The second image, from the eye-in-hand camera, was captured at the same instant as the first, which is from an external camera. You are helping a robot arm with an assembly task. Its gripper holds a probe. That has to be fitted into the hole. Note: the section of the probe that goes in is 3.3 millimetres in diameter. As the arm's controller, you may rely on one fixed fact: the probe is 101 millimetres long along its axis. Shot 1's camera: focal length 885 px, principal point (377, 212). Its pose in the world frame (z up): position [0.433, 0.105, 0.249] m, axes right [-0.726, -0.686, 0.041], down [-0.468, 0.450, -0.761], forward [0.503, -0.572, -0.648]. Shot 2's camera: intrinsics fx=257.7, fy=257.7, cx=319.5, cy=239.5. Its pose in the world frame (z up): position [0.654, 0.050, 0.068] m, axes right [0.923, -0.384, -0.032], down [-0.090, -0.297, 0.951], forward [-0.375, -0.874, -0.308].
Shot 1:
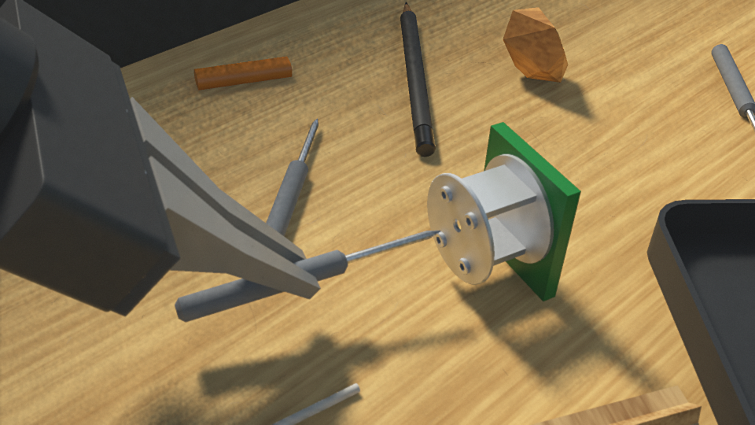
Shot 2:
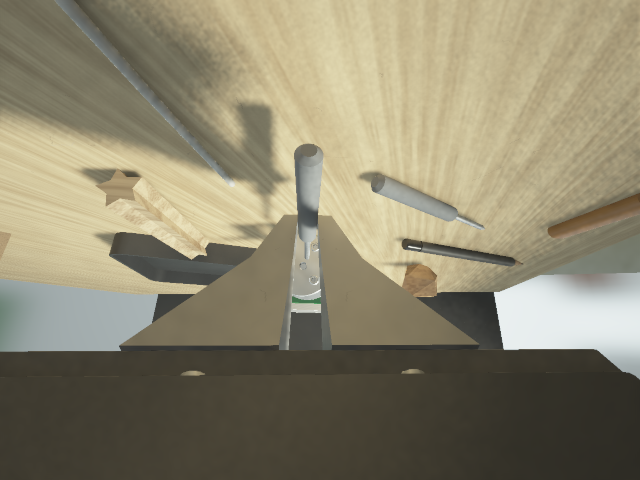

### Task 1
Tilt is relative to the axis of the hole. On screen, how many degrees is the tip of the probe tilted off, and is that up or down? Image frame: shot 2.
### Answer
5°, down
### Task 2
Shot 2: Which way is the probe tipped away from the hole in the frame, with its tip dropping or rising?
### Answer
dropping
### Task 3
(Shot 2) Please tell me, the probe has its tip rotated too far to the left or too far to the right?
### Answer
Too far to the left.
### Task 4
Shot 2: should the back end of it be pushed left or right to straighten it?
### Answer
left
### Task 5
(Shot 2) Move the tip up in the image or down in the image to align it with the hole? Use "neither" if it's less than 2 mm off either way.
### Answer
Down
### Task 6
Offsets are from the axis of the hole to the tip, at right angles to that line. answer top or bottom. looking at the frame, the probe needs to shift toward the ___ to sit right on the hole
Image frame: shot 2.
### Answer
bottom
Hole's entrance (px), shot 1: (456, 225)
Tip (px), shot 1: (440, 230)
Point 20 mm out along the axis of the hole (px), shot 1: (411, 241)
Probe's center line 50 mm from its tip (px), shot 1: (314, 269)
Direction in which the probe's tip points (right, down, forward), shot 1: [0.93, -0.27, 0.24]
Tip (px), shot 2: (307, 259)
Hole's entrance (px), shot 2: (303, 266)
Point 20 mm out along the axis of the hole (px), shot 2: (298, 258)
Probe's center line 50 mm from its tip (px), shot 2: (307, 226)
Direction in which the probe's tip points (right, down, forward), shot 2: [-0.05, 0.39, 0.92]
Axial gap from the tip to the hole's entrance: 5.0 mm
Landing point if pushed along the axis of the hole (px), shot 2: (308, 261)
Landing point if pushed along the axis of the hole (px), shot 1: (451, 227)
